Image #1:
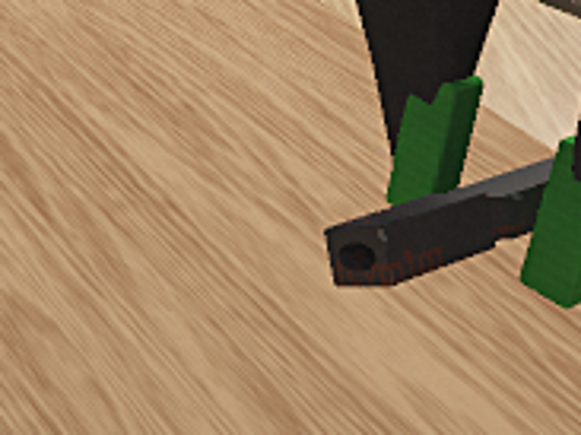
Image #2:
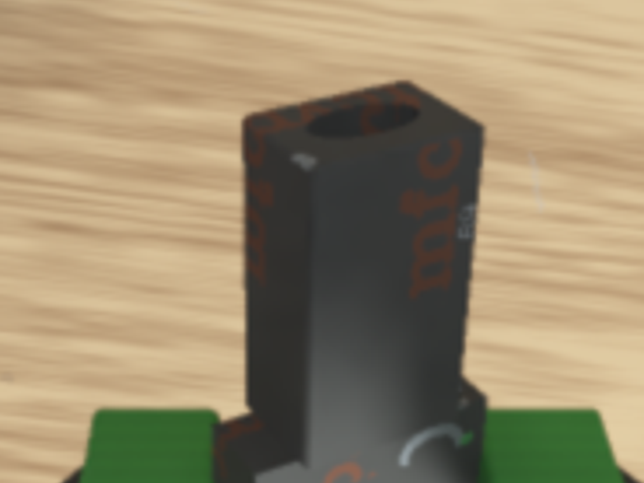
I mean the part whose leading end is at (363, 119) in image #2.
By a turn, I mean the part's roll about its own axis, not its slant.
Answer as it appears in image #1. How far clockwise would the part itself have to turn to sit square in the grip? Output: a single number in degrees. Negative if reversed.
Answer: 29
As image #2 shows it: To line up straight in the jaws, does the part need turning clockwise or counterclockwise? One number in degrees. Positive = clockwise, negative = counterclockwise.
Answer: 29
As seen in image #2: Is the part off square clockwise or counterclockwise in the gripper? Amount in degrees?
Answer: counterclockwise, 29°
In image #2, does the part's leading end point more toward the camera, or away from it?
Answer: toward
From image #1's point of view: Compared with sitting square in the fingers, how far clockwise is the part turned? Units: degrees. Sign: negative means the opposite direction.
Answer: -29
